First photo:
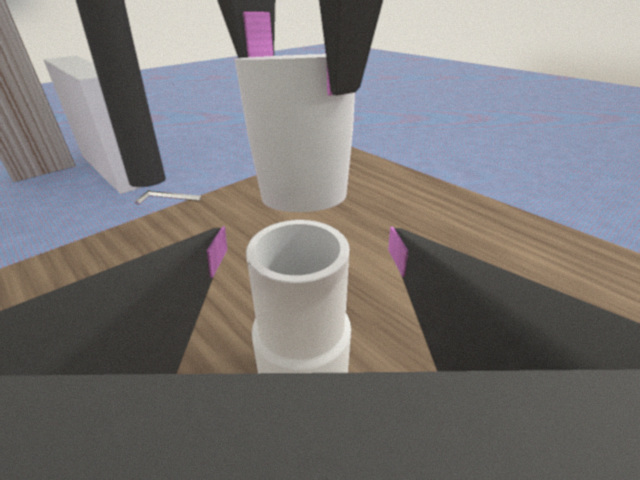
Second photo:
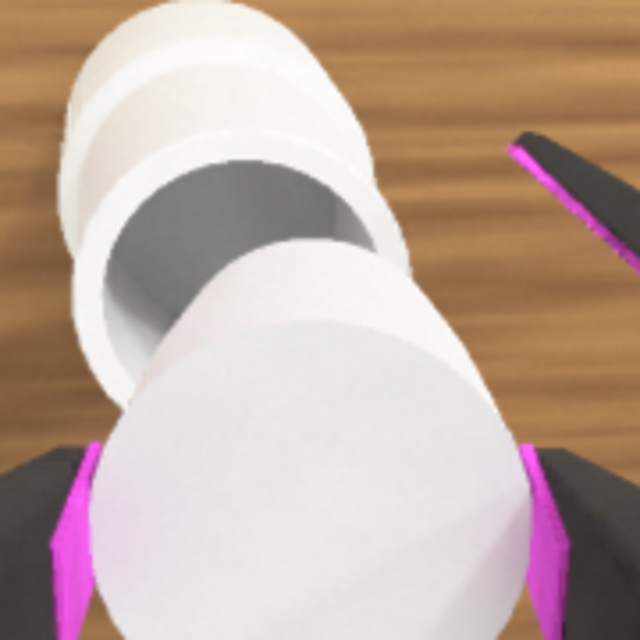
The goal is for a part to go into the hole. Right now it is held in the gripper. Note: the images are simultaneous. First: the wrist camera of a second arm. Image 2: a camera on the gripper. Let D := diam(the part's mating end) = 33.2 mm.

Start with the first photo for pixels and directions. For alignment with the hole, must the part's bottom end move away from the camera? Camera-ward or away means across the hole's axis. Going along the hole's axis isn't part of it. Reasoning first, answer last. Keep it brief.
The first photo: leading end at (304, 195), hole at (297, 247)
The second photo: leading end at (311, 376), hole at (244, 300)
Let g be the gap along the axis, d the offset away from the first photo's camera, and s the offset to the right in the first photo
s ≈ 3.0 mm
In the first photo it looks 18.0 mm out along the axis: 0.8 g + 0.6 d - 0.01 s = 18.0
In the second photo it looks 9.3 mm out along the axis: 0.32 g - 0.75 d - 0.58 s = 9.3
Solving: g = 25.4 mm, d = -3.9 mm
=> yes
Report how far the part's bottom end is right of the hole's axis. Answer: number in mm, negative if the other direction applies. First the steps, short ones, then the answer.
Leading end at (304, 195), hole at (297, 247)
Gap along the axis ≈ 25.5 mm
Pushed straight in, it lands at (305, 253)
Its miss has a component of 7.7 px right
Scale that way ≈ 2.55 px/mm
Offset = 7.7 / 2.55 = 3.0 mm
=> +3.0
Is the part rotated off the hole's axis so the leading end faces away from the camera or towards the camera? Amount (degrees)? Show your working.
Leading end at (304, 195)
30 mm back along its center line: (298, 103)
If it were straight, that would be at (301, 106)
The difference has a component of 3.7 px away from the camera
At about 0.93 px/mm, that's 3.7 / 0.93 = 4.0 mm
Its back end leans asin(4.0 / 30) = 8° that way, so its leading end points towards the camera
=> towards, 8°
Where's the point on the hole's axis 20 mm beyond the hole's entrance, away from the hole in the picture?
(295, 203)
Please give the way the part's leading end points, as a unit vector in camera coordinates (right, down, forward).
[0.04, 0.88, 0.47]
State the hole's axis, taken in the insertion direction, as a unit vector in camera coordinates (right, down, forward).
[0.00, 0.81, 0.59]
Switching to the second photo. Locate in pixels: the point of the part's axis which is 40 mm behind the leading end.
(311, 522)
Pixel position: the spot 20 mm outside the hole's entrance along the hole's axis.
(259, 358)
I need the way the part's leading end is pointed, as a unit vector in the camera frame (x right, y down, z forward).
[-0.03, -0.37, 0.93]
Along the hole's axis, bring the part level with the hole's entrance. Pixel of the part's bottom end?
(286, 300)
